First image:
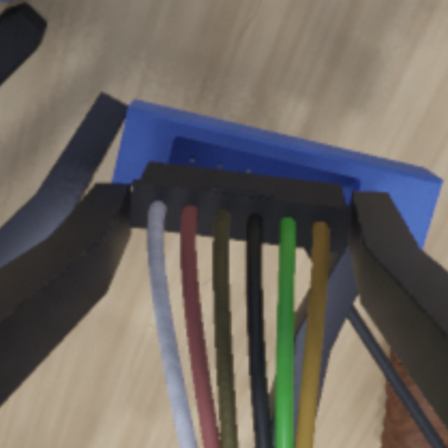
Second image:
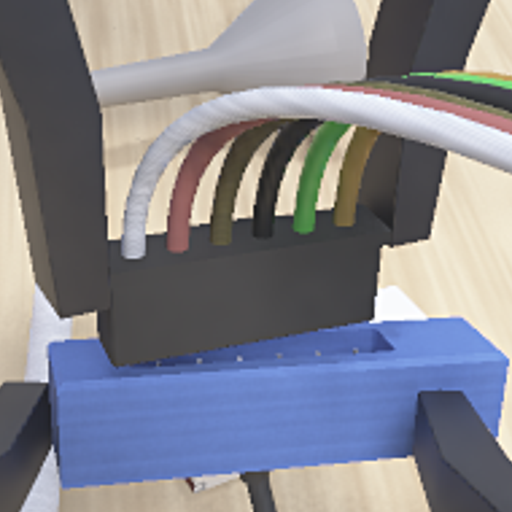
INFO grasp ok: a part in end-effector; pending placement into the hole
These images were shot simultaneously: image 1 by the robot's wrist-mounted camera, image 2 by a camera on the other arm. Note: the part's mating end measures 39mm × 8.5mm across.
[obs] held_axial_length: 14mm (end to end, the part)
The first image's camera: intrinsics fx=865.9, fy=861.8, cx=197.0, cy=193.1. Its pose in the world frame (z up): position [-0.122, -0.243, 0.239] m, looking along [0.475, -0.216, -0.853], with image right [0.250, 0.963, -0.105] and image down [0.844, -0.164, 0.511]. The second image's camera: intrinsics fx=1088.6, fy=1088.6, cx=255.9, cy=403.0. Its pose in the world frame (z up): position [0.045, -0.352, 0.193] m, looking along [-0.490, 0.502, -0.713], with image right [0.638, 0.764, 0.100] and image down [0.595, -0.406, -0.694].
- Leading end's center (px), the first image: (242, 191)
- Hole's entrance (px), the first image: (263, 178)
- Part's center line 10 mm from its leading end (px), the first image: (239, 209)
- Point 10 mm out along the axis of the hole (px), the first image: (267, 187)
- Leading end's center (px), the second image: (239, 329)
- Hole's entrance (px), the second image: (259, 347)
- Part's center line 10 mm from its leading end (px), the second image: (240, 266)
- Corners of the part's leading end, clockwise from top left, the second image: (96, 337), (350, 293), (375, 321), (113, 369)
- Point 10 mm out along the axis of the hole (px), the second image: (262, 282)
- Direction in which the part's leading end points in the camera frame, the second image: [-0.03, 0.81, 0.58]
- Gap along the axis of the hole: 0.43 cm
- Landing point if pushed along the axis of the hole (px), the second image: (238, 357)
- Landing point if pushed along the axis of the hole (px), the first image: (241, 187)
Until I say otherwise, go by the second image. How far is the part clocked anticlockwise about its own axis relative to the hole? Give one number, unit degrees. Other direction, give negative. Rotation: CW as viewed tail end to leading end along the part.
7
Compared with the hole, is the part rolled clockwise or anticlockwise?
Anticlockwise
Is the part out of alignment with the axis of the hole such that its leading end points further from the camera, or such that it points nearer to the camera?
Further
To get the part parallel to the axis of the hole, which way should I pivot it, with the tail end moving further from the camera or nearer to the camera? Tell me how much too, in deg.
10° further
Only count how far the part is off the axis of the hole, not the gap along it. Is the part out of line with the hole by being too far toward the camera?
Yes
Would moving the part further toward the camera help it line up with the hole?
No
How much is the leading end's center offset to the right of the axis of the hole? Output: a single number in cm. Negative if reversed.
-0.31
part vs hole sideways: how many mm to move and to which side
3.1 mm, right
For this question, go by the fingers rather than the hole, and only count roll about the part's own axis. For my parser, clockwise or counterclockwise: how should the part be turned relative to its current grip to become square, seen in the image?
counterclockwise
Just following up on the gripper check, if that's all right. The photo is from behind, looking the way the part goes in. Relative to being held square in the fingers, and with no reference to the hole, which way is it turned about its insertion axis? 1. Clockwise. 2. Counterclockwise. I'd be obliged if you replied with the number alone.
1
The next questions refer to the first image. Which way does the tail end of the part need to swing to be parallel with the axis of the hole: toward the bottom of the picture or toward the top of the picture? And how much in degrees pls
8° up
